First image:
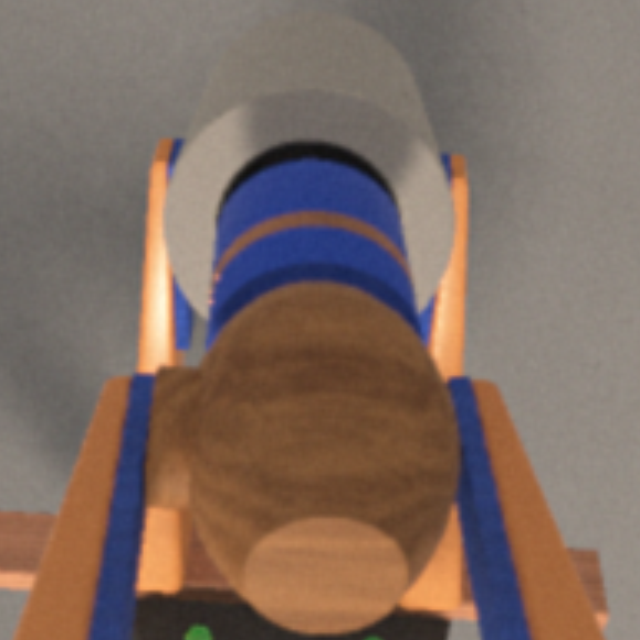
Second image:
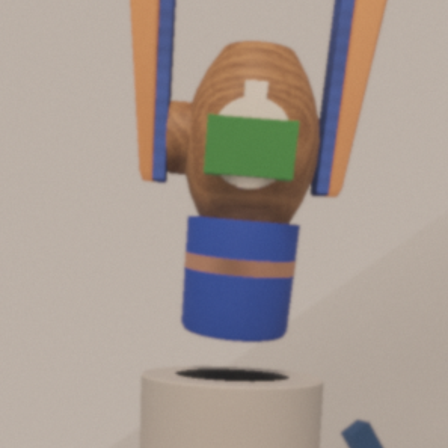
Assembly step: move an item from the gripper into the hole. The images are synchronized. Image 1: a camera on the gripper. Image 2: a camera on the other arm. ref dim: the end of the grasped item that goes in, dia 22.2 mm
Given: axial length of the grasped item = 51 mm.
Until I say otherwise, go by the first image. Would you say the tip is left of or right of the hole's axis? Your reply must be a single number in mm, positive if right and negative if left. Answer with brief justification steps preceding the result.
Tip at (309, 238), hole at (308, 228)
Gap along the axis ≈ 9.2 mm
Pushed straight in, it lands at (309, 212)
Its miss has a component of 0.8 px right
Scale that way ≈ 7.94 px/mm
Offset = 0.8 / 7.94 = 0.1 mm
Final answer: 0.1
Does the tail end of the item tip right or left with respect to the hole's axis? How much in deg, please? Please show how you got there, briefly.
Tip at (309, 238)
50 mm back along its center line: (325, 567)
If it were straight, that would be at (303, 470)
The difference has a component of 24.8 px right
At about 12.69 px/mm, that's 24.8 / 12.69 = 2.0 mm
Its tail end leans asin(2.0 / 50) = 2° that way, so its tip points left
Final answer: 2° right
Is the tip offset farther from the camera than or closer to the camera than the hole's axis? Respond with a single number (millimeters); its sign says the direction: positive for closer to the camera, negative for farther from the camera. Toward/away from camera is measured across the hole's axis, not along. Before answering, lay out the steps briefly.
The first image: tip at (309, 238), hole at (308, 228)
The second image: tip at (233, 329), hole at (232, 374)
Let g be the gap along the axis, d the offset away from the first image's camera, and s the offset to the right in the first image
s ≈ 0.1 mm
In the first image it looks 1.2 mm out along the axis: 0.35 g + 0.94 d = 1.2
In the second image it looks 9.4 mm out along the axis: 0.99 g - 0.11 d + 0.01 s = 9.4
Solving: g = 9.3 mm, d = -2.2 mm
Final answer: 2.2
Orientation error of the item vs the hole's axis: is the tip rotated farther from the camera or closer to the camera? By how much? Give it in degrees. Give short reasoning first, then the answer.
Tip at (309, 238)
50 mm back along its center line: (325, 567)
If it were straight, that would be at (303, 470)
The difference has a component of 103.9 px farther from the camera
At about 10.9 px/mm, that's 103.9 / 10.9 = 9.5 mm
Its tail end leans asin(9.5 / 50) = 11° that way, so its tip points closer to the camera
Final answer: 11° closer
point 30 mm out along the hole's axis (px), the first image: (305, 332)
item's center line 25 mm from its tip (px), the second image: (245, 204)
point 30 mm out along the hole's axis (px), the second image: (238, 225)
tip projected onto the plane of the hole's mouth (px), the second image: (231, 373)
